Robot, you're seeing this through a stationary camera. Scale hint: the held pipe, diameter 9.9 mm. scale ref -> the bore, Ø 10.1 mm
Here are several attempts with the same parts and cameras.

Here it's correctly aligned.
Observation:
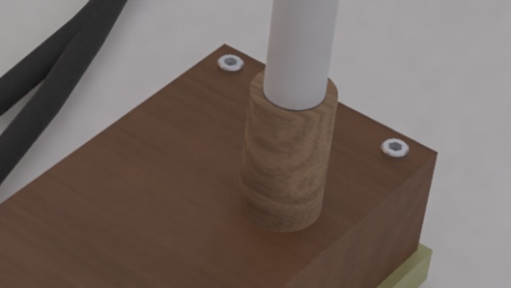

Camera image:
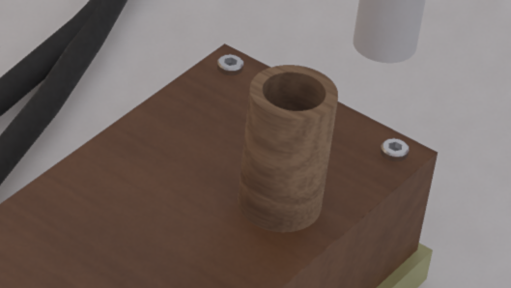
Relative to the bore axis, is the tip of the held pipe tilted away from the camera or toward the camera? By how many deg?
0.0°
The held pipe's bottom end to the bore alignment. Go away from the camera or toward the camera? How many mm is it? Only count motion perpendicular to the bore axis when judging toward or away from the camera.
toward, 3.5 mm
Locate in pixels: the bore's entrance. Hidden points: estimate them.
x=294, y=91
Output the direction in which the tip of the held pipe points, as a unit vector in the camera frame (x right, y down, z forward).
[-0.02, 0.73, 0.68]
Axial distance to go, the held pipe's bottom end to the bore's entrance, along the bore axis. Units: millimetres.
8.8 mm

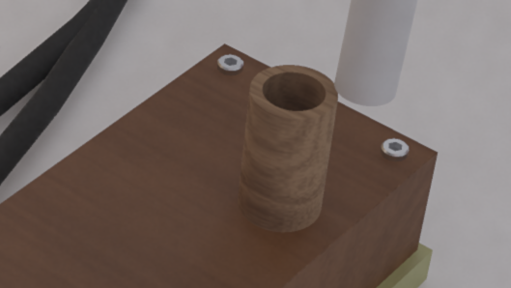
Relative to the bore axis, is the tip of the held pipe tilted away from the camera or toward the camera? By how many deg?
toward, 2.3°
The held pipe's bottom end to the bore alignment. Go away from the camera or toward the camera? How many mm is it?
toward, 2.9 mm
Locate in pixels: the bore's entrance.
x=294, y=91
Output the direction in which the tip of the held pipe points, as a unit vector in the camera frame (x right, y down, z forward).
[-0.07, 0.75, 0.65]
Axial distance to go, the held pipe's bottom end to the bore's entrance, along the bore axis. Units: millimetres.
0.4 mm

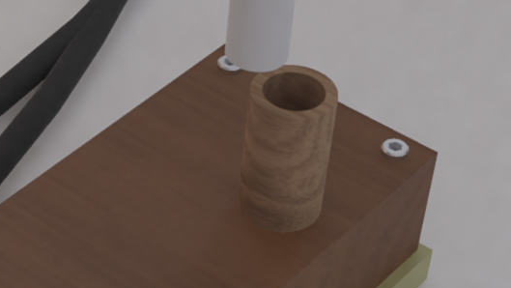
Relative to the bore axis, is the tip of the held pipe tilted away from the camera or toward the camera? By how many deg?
0.0°
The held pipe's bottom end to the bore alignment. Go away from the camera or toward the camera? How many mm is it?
away, 1.8 mm
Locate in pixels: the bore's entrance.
x=294, y=91
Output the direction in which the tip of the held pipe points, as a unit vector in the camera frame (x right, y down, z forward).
[-0.02, 0.73, 0.68]
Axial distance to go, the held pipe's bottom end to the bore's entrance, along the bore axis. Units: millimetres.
8.0 mm
